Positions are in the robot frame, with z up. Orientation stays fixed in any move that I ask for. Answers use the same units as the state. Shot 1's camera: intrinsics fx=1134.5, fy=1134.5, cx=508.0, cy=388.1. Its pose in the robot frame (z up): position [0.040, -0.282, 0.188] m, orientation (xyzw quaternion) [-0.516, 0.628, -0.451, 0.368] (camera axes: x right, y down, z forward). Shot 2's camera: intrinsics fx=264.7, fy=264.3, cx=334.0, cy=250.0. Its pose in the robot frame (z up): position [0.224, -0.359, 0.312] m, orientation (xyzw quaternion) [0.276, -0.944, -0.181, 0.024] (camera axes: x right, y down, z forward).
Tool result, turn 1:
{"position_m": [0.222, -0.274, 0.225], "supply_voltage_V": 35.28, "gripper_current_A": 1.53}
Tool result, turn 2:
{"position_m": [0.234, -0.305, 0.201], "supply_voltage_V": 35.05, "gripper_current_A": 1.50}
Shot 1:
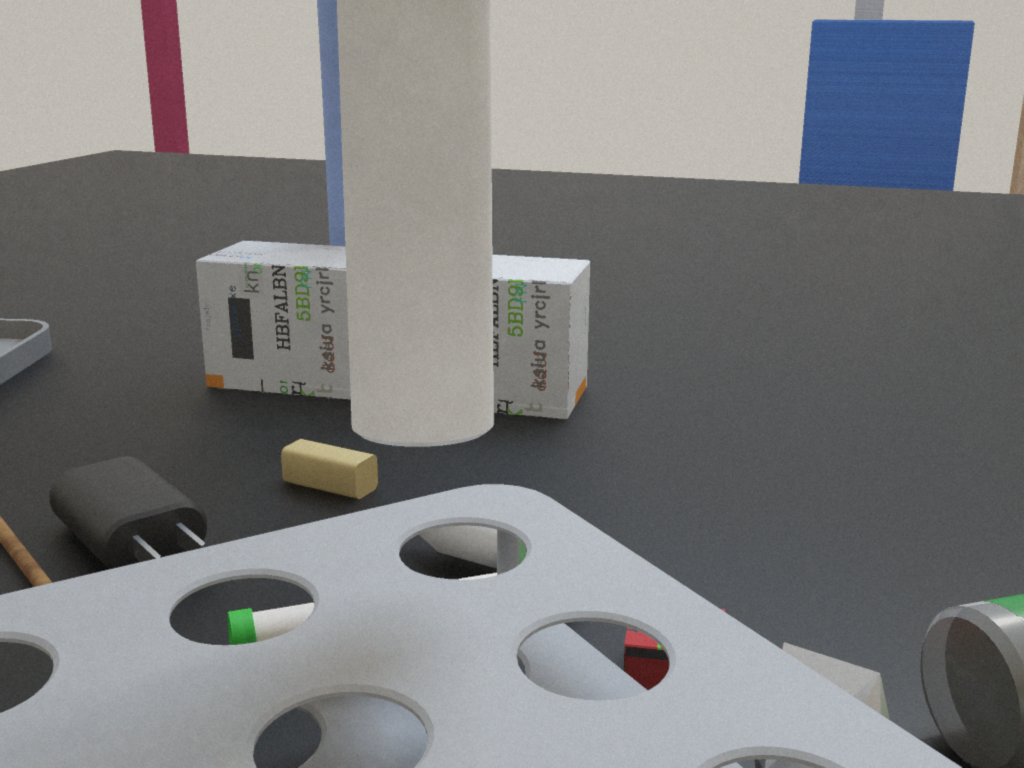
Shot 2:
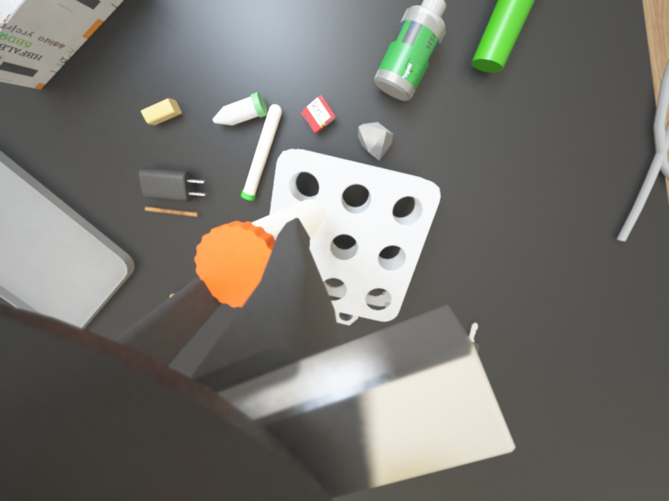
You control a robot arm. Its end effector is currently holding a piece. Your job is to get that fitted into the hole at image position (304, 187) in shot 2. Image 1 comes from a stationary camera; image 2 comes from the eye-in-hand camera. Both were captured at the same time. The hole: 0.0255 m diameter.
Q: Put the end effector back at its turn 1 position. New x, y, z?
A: [0.222, -0.274, 0.225]
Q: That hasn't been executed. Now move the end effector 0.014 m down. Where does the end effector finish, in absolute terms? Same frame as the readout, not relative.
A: [0.234, -0.305, 0.187]
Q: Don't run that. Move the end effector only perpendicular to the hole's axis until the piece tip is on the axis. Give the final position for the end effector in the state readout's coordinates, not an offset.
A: [0.251, -0.314, 0.201]
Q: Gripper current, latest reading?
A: 1.50 A
